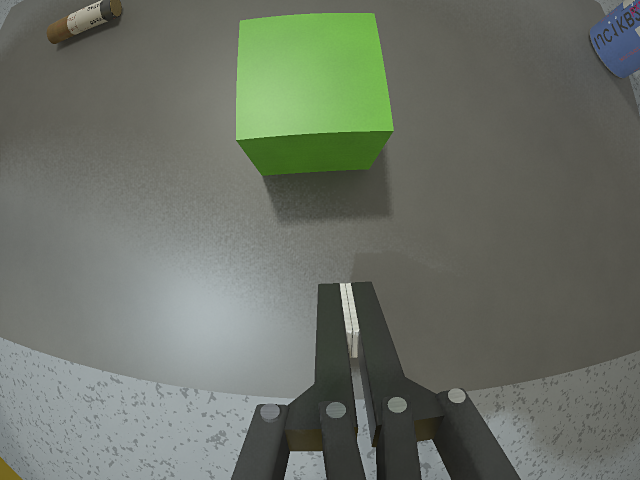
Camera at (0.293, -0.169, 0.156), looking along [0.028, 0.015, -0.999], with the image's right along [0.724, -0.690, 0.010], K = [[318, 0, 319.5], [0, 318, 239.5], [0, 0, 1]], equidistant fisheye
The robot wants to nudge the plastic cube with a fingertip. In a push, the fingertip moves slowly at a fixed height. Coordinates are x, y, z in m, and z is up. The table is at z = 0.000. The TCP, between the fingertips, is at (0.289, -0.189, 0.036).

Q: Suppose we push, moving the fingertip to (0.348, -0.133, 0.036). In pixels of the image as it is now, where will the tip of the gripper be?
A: (352, 94)

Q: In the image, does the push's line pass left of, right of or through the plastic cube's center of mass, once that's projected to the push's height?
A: Right of it

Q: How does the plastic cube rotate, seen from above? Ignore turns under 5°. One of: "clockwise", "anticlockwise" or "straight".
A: anticlockwise
